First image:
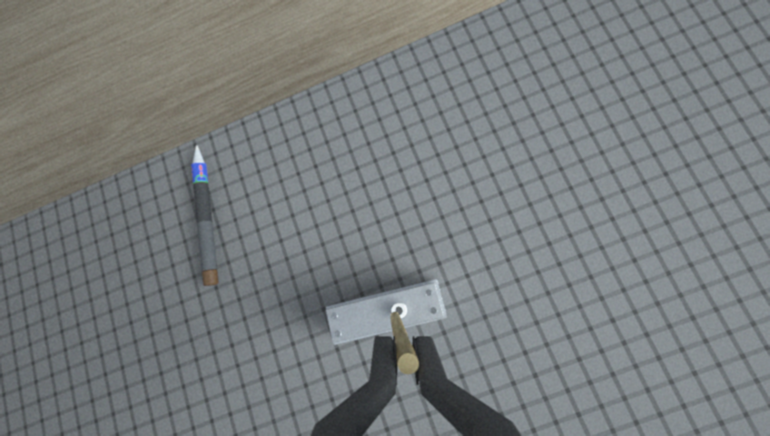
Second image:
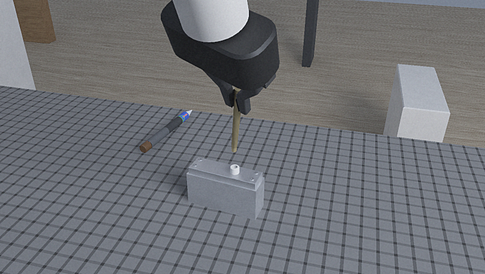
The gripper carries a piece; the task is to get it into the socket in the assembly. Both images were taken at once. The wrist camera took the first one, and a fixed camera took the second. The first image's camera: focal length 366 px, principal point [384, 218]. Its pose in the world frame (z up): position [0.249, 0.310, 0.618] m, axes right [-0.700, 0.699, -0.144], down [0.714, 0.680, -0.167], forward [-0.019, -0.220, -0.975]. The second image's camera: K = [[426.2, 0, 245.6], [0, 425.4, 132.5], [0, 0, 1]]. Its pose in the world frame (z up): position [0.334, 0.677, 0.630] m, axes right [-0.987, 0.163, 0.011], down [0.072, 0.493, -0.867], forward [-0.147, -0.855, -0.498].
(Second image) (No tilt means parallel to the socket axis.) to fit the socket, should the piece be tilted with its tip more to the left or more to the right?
right

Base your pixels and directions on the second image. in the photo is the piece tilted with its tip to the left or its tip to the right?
left

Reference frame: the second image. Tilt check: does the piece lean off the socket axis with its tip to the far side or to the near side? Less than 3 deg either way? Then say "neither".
far side

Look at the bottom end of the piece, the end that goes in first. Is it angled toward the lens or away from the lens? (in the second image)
away
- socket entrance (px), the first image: [398, 310]
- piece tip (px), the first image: [394, 315]
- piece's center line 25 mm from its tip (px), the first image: [397, 326]
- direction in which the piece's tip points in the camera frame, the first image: [-0.04, 0.04, 1.00]
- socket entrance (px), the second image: [234, 166]
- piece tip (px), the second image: [233, 150]
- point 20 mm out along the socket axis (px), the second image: [234, 150]
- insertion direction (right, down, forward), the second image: [-0.01, 0.87, 0.50]
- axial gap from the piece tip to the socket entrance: 21 mm
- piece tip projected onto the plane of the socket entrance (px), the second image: [233, 167]
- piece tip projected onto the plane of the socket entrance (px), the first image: [398, 312]
